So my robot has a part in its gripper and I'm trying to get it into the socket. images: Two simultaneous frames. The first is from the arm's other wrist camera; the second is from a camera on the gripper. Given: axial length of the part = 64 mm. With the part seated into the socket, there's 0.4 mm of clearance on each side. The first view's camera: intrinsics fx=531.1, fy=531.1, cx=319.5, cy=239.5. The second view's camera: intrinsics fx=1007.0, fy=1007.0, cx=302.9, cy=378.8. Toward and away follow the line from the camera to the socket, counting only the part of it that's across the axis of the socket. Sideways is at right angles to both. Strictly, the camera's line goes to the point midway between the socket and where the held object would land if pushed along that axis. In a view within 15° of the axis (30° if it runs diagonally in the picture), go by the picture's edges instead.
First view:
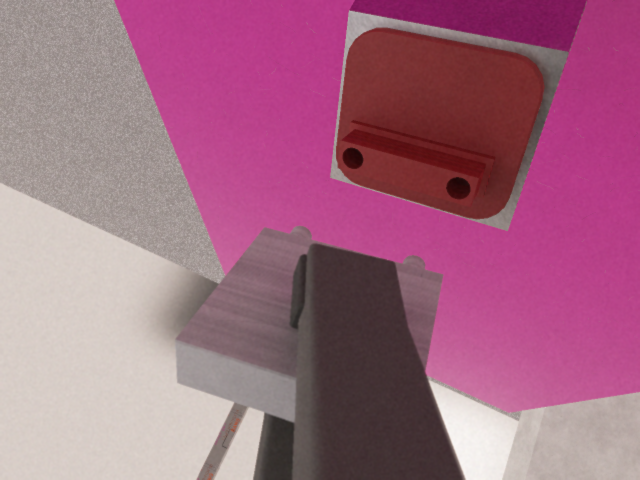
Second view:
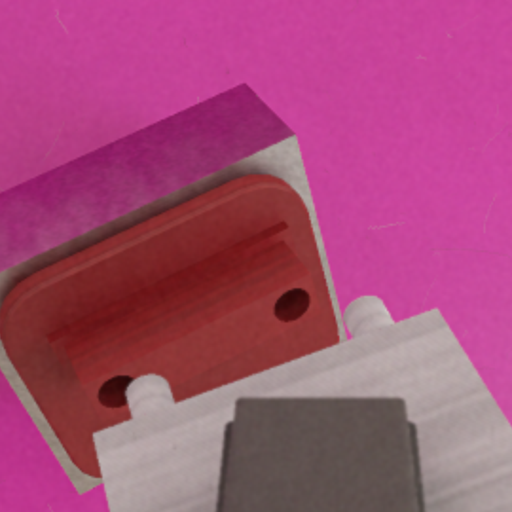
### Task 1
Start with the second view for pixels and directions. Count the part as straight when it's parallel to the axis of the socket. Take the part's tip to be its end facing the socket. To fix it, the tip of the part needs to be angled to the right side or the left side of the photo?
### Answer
It needs to be angled to the left side.
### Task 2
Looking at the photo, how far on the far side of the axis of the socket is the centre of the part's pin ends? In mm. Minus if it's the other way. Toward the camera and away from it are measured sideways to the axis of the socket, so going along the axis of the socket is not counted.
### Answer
-16.7
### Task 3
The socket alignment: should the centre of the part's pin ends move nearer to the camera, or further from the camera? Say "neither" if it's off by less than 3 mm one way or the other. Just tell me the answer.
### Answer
further
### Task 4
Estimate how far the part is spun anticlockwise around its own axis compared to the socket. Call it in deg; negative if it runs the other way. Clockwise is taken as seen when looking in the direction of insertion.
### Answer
-1
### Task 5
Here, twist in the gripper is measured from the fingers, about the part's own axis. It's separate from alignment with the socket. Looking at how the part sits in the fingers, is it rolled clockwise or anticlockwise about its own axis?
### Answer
anticlockwise
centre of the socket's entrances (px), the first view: (403, 172)
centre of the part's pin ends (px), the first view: (357, 248)
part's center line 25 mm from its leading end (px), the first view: (335, 294)
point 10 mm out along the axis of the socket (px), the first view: (393, 184)
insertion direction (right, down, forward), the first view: [0.43, -0.47, 0.77]
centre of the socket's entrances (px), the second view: (206, 347)
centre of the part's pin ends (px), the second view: (255, 348)
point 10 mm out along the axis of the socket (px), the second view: (226, 380)
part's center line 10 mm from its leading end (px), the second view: (273, 391)
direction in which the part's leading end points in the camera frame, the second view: [-0.30, -0.67, 0.68]
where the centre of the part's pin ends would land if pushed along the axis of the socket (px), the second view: (200, 268)
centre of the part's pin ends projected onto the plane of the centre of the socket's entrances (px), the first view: (383, 215)
